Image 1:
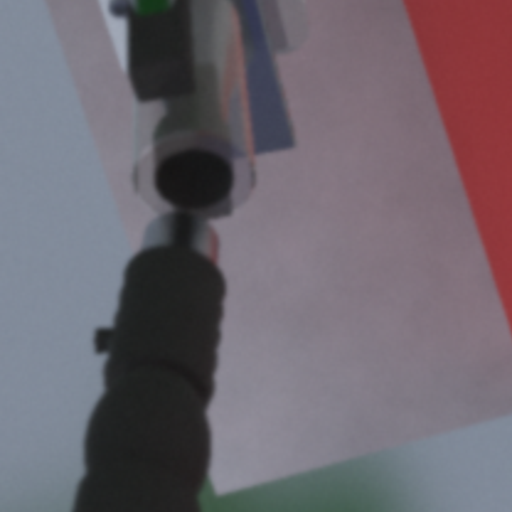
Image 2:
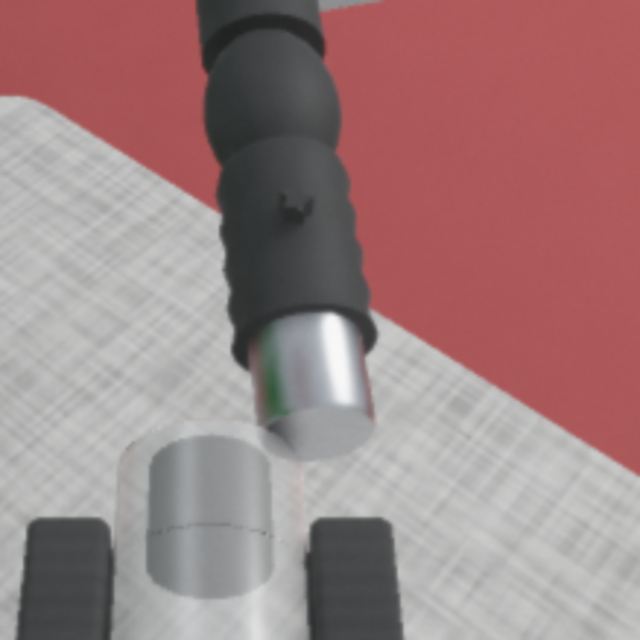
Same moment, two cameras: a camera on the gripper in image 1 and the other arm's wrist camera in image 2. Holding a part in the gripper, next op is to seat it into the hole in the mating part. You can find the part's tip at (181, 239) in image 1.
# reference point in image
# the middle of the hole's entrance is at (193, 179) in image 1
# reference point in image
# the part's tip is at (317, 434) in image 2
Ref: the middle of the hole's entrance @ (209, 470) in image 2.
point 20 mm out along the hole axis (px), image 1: (199, 291)
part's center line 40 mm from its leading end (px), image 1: (142, 479)
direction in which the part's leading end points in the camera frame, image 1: [0.19, -0.51, 0.84]
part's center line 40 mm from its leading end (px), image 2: (267, 78)
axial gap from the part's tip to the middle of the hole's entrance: 0.9 mm
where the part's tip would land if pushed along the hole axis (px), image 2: (318, 444)
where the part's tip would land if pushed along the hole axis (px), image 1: (181, 234)

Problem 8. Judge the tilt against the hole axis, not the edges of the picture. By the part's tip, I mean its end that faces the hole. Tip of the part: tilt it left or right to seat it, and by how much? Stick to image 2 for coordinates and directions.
Left by 4.5°

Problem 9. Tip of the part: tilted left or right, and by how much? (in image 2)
Right by 4.5°

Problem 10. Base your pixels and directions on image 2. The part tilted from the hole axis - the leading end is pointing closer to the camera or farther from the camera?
farther

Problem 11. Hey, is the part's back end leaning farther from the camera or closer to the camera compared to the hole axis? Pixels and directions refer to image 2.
closer

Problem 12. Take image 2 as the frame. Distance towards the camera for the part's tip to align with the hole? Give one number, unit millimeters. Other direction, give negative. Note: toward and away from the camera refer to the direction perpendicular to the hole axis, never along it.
-3.6

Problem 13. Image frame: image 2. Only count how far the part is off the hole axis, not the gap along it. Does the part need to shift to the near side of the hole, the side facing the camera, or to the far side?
far

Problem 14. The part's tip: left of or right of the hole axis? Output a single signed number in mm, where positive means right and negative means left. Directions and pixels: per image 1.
-2.0

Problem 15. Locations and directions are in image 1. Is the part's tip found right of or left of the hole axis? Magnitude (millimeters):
left, 2.0 mm

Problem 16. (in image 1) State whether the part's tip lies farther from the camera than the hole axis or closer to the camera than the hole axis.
farther

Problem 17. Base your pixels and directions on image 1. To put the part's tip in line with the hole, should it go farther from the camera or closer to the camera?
closer
